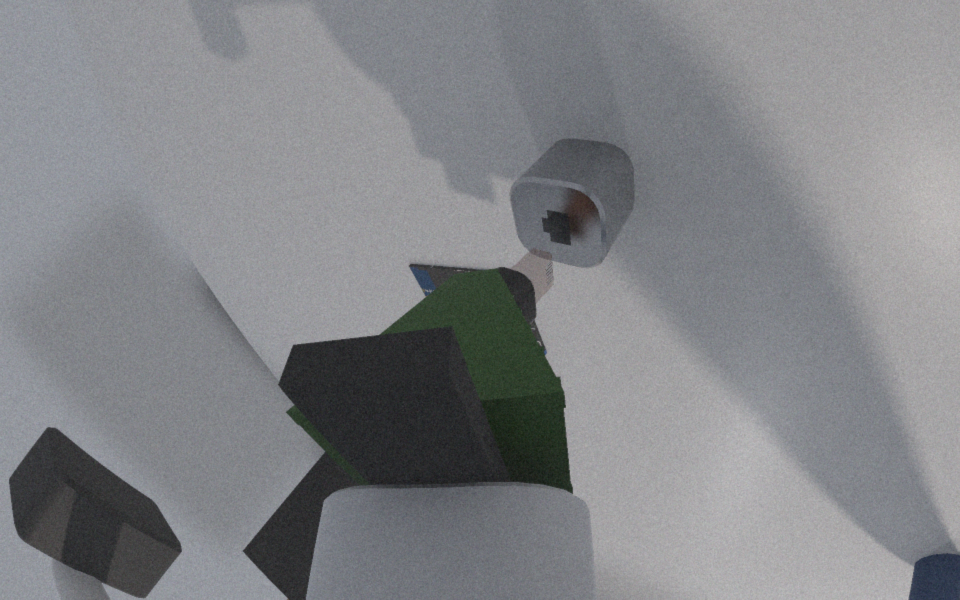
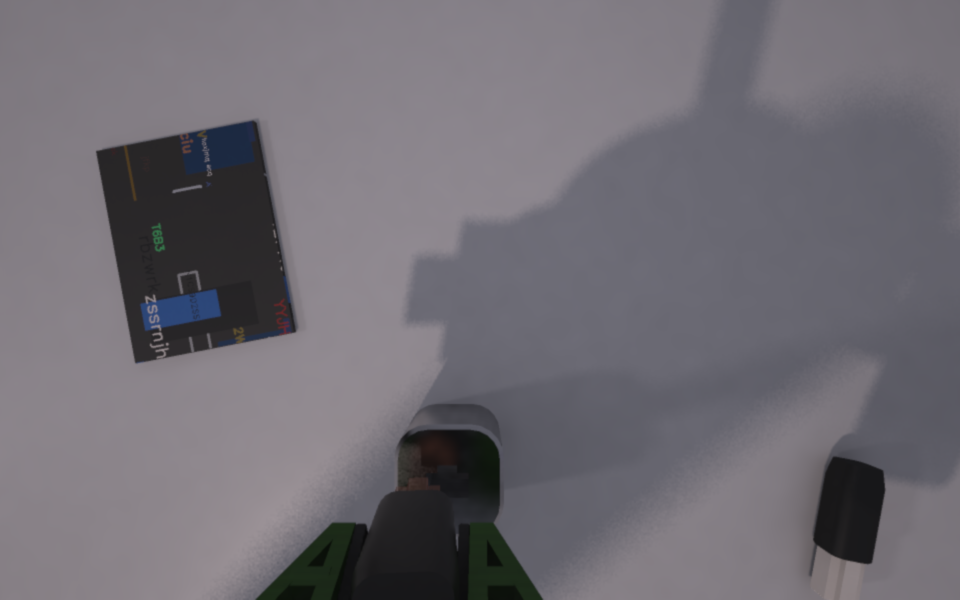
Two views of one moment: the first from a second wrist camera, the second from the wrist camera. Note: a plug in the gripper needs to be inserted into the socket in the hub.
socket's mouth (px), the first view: [559, 227]
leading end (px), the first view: [543, 266]
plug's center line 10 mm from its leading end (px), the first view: [526, 283]
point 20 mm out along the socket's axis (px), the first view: [529, 267]
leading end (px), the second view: [418, 498]
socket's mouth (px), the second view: [447, 485]
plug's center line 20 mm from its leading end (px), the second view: [414, 528]
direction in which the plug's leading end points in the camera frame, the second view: [-0.09, 0.09, 0.99]
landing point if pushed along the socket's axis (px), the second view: [423, 483]
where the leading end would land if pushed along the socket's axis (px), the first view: [559, 245]

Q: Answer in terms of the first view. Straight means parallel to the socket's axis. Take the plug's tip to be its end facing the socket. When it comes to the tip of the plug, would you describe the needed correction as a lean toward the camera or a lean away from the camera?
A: Toward

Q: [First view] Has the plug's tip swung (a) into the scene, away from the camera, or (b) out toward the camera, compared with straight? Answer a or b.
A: a

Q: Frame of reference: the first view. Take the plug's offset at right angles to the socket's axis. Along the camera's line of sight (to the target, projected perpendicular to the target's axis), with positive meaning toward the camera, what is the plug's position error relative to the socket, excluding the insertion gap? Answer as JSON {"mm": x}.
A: {"mm": -6.2}

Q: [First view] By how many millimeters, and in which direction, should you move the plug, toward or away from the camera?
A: 6.2 mm toward the camera

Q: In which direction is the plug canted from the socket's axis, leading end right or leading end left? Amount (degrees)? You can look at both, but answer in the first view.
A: 6° right

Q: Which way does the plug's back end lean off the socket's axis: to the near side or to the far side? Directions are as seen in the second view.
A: near side

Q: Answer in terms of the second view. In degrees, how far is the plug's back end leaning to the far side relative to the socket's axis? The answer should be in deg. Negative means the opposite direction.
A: -5

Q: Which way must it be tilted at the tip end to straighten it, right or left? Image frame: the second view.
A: right

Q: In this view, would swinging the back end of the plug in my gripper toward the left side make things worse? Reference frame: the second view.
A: No
